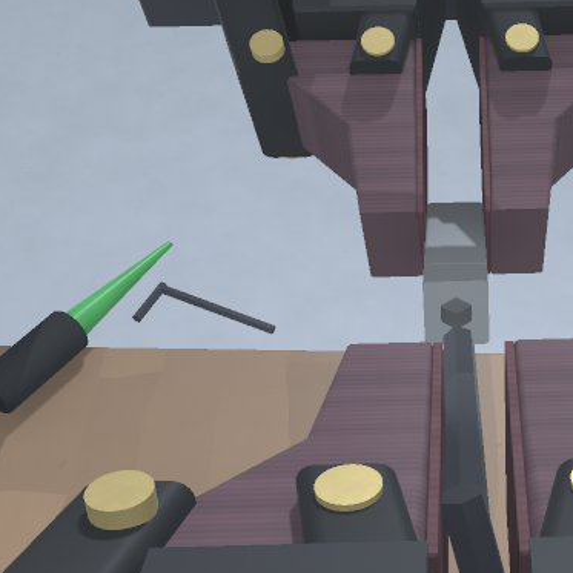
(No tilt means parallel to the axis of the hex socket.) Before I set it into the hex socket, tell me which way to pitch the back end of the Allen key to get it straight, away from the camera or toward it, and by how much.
Away from the camera by 10°

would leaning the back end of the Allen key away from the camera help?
yes

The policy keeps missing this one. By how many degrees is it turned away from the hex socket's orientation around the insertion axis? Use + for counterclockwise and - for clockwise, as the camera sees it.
12°

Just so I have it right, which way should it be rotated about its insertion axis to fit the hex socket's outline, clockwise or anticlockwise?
Clockwise

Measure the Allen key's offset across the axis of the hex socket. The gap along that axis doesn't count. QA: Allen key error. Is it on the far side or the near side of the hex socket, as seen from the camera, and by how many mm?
Near side, 1.9 mm

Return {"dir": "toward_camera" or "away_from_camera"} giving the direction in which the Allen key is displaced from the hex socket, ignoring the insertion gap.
{"dir": "toward_camera"}
